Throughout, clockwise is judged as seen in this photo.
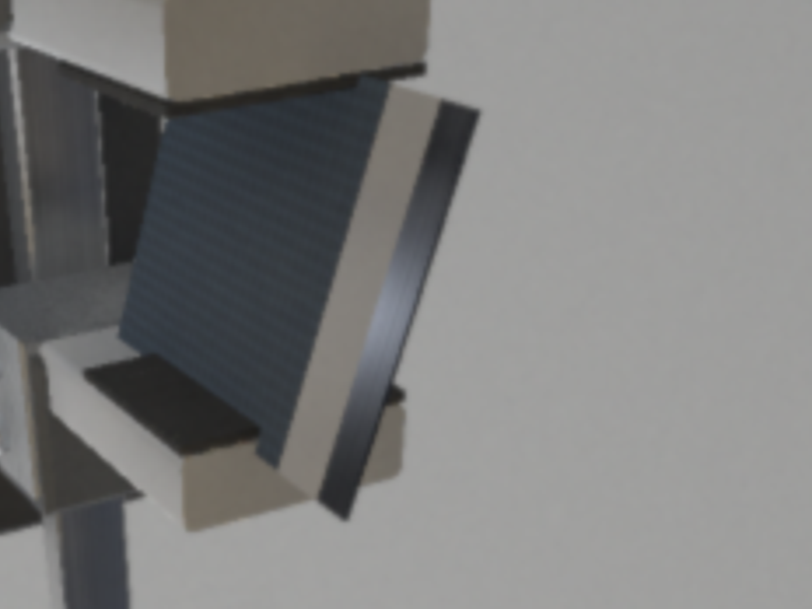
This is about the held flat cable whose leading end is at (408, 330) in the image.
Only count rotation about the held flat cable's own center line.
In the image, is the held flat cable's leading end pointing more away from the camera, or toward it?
toward

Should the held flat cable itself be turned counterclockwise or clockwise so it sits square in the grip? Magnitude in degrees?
18.1 degrees counterclockwise

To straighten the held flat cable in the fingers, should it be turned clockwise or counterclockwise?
counterclockwise
